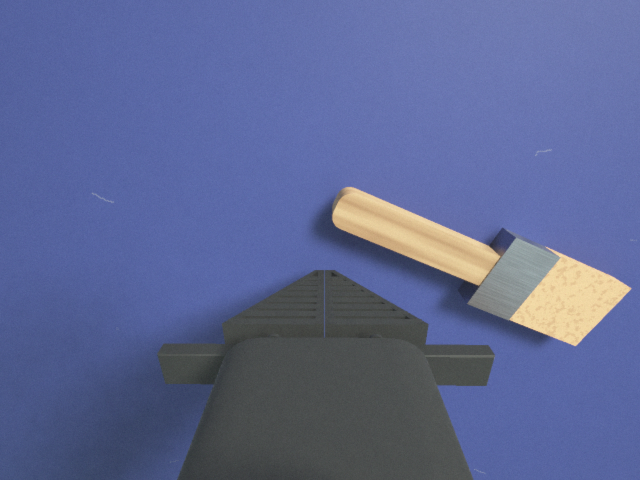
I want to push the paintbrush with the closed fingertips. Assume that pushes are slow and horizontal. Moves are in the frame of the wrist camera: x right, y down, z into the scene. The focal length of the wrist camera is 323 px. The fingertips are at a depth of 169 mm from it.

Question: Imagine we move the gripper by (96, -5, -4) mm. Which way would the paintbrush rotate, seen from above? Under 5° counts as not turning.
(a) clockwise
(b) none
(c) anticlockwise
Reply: b
